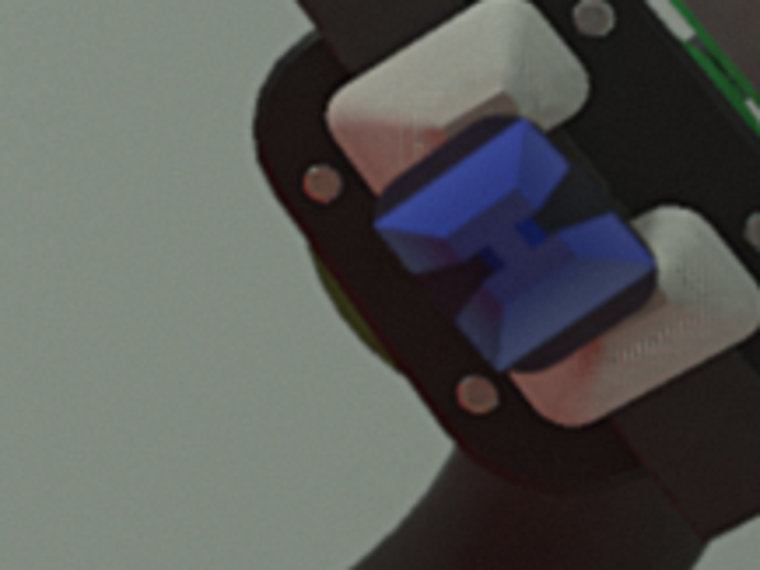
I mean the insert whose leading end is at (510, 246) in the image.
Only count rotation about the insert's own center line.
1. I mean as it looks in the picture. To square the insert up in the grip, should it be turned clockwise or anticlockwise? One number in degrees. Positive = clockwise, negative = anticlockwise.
4.3
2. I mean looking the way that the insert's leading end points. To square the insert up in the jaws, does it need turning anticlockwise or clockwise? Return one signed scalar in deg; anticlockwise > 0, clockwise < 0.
4.3
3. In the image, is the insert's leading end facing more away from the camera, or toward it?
Toward
